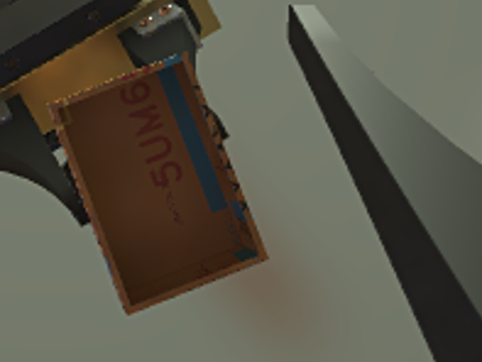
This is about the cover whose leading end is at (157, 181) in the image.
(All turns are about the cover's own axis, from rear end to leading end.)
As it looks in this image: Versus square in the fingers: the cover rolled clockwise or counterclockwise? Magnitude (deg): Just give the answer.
Clockwise, 10°
